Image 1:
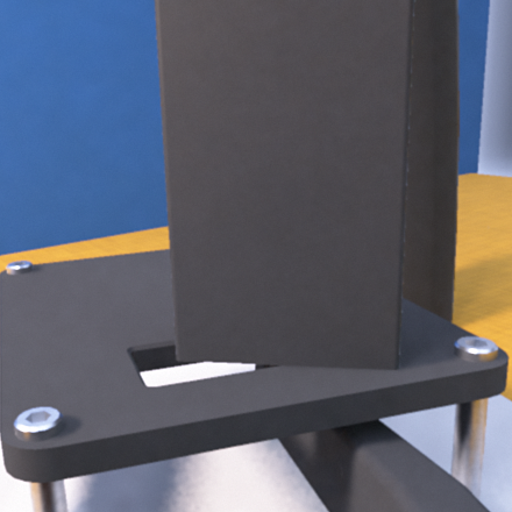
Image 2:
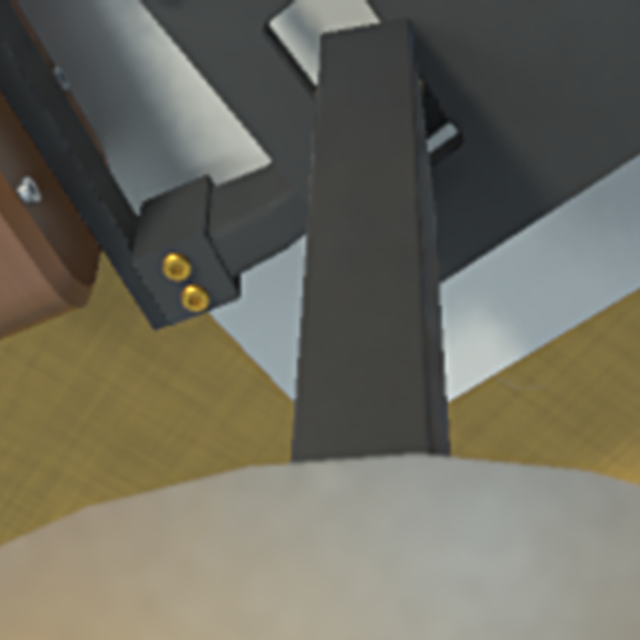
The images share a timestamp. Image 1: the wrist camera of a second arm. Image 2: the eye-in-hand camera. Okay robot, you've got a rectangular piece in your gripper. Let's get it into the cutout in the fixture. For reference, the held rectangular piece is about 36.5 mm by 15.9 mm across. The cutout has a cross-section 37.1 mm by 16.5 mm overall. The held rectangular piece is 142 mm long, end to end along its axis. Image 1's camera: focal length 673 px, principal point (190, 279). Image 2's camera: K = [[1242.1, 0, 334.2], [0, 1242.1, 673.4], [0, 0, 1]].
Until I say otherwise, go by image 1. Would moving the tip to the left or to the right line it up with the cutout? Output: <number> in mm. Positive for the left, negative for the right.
7.8

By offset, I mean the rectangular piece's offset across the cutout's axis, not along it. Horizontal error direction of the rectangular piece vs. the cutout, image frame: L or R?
R

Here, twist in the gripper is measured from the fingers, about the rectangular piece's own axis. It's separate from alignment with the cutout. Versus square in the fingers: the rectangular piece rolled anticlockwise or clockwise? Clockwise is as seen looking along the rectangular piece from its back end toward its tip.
anticlockwise

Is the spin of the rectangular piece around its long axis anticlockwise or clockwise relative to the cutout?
clockwise

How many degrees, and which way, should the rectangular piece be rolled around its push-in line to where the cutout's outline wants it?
28° counterclockwise.

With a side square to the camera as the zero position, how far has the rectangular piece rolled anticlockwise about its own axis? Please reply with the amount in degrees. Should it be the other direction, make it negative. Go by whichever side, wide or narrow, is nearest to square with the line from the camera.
-5

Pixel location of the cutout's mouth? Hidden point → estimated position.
(242, 349)

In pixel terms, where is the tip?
(287, 347)

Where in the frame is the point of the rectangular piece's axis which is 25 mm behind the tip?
(285, 205)

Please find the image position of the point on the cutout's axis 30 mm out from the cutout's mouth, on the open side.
(236, 177)

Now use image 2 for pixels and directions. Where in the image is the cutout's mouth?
(366, 87)

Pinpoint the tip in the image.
(380, 129)

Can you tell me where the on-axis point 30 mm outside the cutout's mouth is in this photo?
(365, 168)

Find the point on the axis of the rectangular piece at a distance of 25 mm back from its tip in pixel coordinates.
(381, 197)

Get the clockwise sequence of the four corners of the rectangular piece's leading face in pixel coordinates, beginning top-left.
(319, 32), (411, 16), (435, 215), (354, 228)

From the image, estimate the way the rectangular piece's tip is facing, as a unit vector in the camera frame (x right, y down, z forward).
[0.02, -0.75, 0.66]

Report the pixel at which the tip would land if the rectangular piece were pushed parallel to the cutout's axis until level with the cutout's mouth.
(380, 128)

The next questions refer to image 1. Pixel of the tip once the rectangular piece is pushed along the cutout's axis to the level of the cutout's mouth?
(287, 347)
